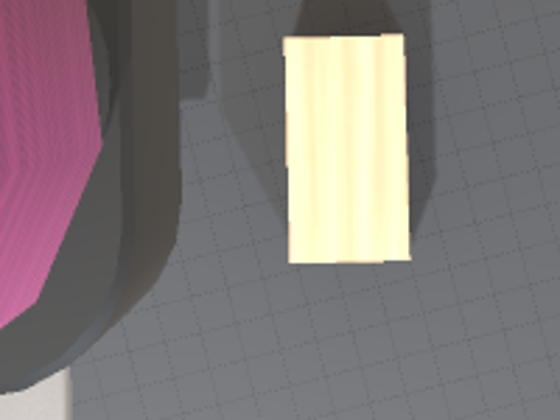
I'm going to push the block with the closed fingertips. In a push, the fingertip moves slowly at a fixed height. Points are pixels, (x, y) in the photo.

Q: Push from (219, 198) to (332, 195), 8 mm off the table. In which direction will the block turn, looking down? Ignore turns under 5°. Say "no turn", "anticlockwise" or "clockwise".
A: anticlockwise
